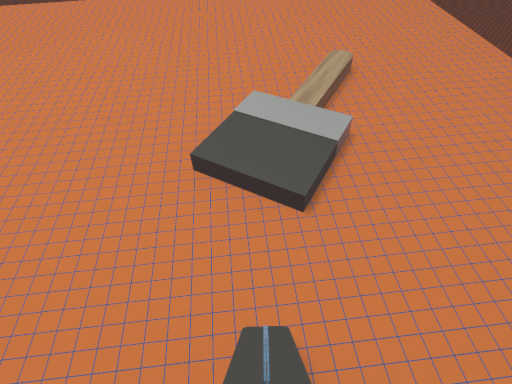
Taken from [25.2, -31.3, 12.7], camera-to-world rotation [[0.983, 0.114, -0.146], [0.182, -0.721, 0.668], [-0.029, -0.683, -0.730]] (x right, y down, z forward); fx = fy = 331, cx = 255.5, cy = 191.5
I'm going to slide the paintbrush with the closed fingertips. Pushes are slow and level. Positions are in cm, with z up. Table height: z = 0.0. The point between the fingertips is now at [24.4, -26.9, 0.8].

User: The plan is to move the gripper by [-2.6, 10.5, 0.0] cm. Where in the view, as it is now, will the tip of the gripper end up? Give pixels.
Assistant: [251, 140]

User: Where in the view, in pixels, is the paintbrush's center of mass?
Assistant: [292, 121]

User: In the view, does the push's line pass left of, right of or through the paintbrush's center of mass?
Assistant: Left of it

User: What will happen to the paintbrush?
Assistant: It slides, and turns clockwise by about 10° (seen from above).
